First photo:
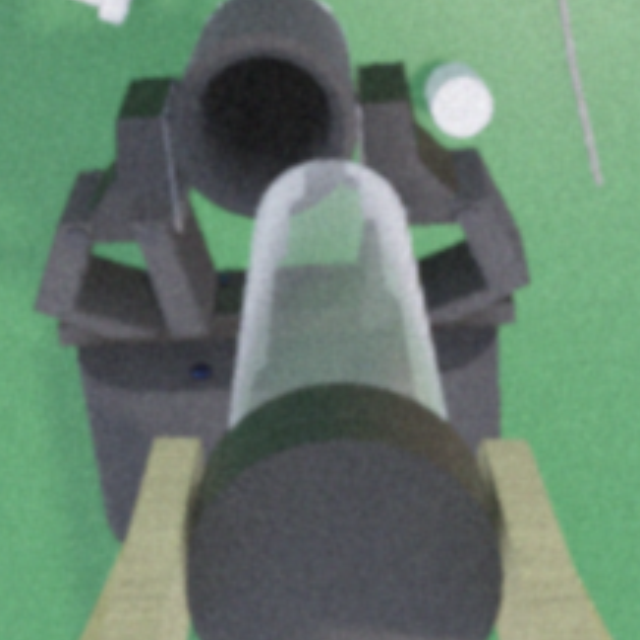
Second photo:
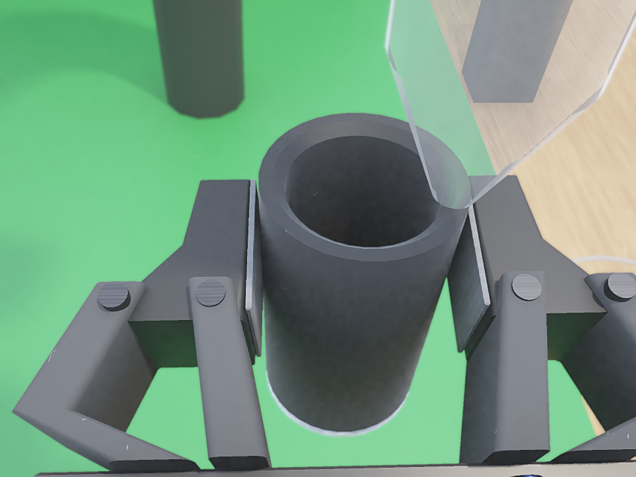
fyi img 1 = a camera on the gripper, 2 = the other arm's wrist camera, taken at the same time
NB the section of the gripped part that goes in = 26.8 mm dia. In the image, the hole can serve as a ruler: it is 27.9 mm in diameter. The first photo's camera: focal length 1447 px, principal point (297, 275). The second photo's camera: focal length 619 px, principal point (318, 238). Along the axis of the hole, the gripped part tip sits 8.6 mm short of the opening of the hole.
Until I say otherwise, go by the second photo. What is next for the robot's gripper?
Shift the gripped part 14.5 mm left and 8.5 mm farther from the camera. Then slide it straight in.
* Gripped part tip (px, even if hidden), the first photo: (329, 196)
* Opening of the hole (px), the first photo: (263, 128)
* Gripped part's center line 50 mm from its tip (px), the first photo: (332, 284)
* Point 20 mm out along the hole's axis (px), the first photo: (259, 155)
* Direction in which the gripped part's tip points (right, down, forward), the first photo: [0.01, -0.33, 0.94]
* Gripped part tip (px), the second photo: (453, 193)
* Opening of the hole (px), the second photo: (364, 178)
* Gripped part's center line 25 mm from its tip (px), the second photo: (496, 46)
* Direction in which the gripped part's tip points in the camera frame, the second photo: [-0.04, 0.65, 0.76]
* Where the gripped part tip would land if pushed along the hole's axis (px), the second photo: (442, 230)
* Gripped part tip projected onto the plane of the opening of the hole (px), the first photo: (328, 183)
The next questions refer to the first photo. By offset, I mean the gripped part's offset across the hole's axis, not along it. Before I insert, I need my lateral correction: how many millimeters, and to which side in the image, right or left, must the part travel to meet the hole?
12.7 mm, left
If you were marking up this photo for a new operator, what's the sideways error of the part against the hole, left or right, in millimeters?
Right, 12.7 mm
